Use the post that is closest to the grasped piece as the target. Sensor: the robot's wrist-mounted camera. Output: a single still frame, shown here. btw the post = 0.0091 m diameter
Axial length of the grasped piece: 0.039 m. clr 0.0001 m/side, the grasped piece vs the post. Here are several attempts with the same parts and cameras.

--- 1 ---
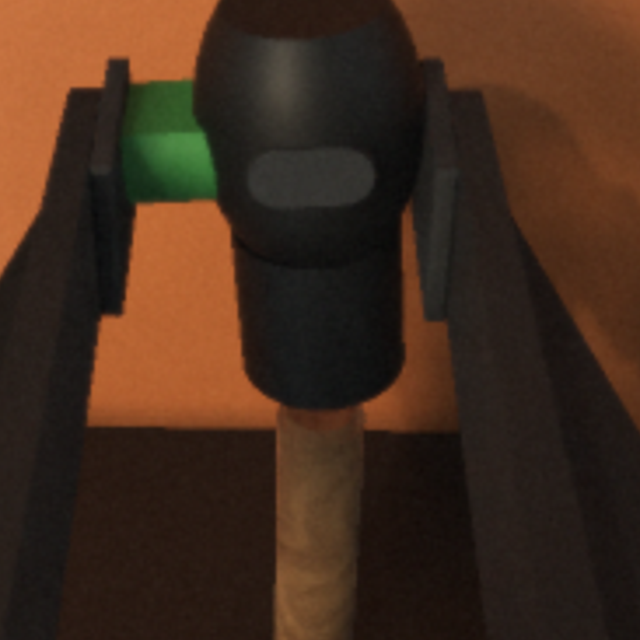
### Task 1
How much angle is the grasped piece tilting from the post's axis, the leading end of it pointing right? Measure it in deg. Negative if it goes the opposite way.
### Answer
+4
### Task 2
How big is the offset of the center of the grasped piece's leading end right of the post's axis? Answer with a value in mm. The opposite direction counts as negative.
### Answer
+0.1
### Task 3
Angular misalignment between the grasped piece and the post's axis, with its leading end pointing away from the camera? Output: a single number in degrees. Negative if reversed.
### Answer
-2
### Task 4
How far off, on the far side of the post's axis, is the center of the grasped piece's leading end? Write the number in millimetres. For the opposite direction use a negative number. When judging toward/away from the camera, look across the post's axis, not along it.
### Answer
-3.9
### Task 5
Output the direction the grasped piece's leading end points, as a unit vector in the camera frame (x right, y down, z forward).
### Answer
[0.09, 0.86, 0.50]
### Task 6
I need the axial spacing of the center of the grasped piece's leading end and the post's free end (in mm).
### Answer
10.4 mm

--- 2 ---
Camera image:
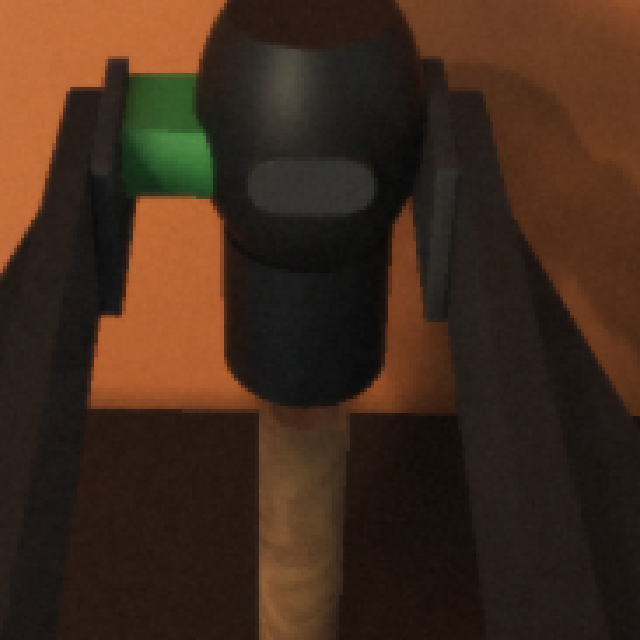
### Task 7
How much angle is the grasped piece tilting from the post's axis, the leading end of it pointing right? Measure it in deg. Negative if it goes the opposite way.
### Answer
0
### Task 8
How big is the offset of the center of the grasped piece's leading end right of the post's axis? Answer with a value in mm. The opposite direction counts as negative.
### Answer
-0.1
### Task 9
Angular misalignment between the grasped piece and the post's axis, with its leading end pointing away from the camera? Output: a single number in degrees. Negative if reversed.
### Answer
-2
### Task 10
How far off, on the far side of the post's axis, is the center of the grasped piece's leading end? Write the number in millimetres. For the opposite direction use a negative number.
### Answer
0.0
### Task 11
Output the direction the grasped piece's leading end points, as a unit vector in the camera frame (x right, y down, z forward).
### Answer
[0.02, 0.84, 0.55]
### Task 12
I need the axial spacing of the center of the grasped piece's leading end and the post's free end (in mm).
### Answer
7.0 mm

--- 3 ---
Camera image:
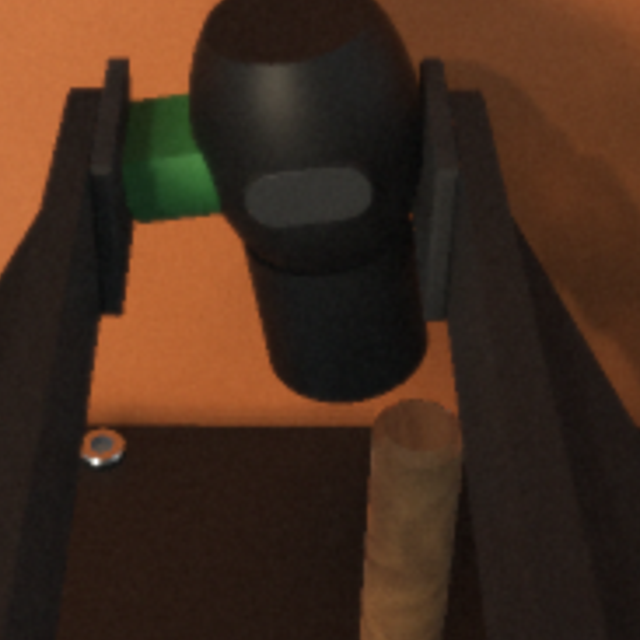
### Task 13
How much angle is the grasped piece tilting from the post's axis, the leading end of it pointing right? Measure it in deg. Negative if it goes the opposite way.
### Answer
+9
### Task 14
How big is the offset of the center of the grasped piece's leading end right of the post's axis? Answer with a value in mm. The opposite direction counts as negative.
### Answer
-7.5
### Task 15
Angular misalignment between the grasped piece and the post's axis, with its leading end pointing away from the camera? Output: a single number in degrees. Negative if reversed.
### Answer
+2
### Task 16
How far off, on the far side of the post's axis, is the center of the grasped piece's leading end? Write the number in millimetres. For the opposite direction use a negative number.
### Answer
+2.9
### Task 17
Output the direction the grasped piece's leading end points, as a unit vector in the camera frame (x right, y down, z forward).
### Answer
[0.19, 0.80, 0.57]
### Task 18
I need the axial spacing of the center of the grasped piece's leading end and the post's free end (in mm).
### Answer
7.1 mm

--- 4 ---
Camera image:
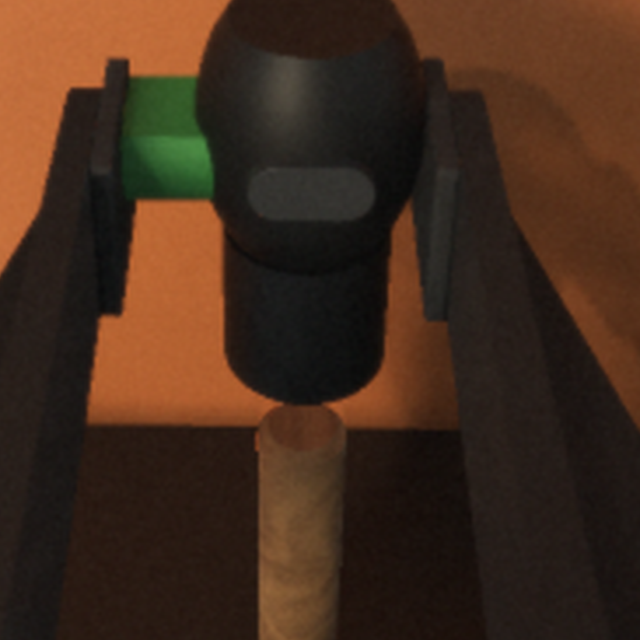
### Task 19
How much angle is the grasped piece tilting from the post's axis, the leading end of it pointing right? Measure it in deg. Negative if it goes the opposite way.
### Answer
0
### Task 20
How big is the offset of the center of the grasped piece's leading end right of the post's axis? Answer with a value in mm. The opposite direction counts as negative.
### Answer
0.0
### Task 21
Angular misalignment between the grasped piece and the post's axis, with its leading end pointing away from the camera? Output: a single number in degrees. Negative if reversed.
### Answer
0
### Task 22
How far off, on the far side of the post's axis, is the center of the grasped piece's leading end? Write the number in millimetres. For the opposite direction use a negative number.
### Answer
0.0
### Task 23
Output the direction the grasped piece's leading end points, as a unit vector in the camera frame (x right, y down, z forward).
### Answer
[0.02, 0.82, 0.58]
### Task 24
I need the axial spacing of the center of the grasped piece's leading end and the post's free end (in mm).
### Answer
10.8 mm

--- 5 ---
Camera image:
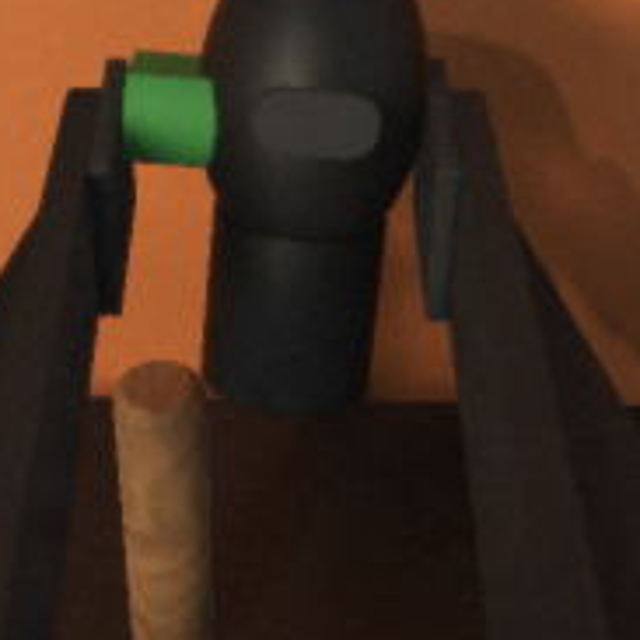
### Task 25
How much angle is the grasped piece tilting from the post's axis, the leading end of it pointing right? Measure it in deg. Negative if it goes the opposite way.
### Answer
-6
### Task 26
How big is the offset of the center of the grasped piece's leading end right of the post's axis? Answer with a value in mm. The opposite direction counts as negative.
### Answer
+11.9
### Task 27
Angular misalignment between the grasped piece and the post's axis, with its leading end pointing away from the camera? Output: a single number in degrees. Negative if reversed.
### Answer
-20
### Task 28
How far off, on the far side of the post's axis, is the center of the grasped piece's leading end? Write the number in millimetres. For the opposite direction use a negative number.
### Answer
-3.8
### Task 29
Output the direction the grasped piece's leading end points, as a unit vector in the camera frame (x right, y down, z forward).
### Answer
[-0.08, 0.96, 0.26]
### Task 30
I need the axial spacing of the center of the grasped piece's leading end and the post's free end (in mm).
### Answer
4.4 mm
